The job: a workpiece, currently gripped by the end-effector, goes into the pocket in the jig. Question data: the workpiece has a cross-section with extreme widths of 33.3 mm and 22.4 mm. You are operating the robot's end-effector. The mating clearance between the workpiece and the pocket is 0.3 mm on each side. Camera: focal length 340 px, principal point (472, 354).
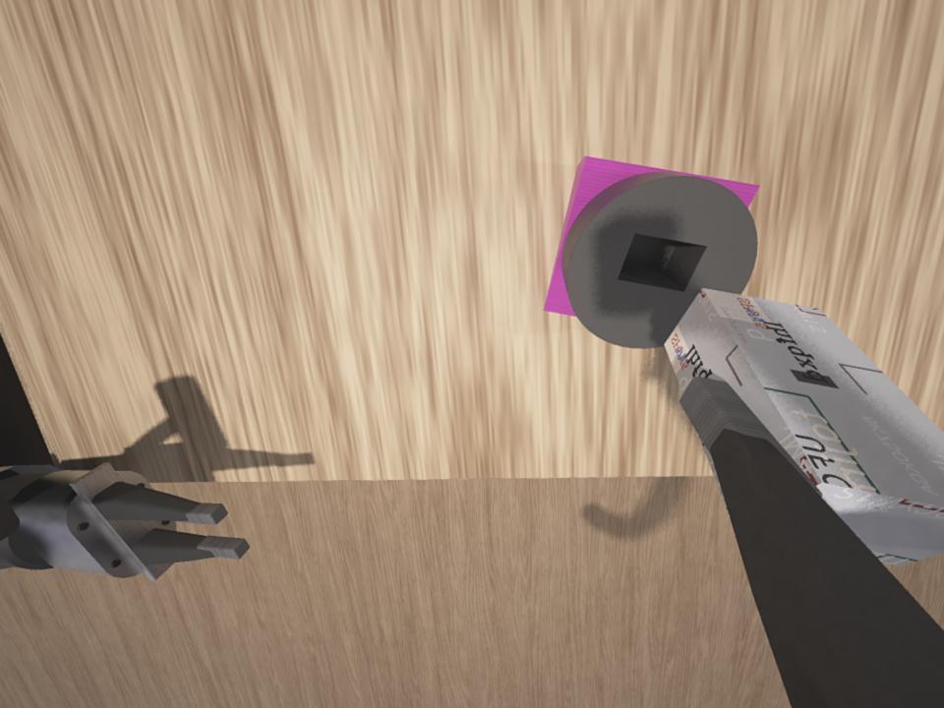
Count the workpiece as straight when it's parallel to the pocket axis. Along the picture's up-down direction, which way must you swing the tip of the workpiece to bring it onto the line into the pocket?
Downward
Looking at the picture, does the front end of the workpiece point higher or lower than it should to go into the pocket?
higher
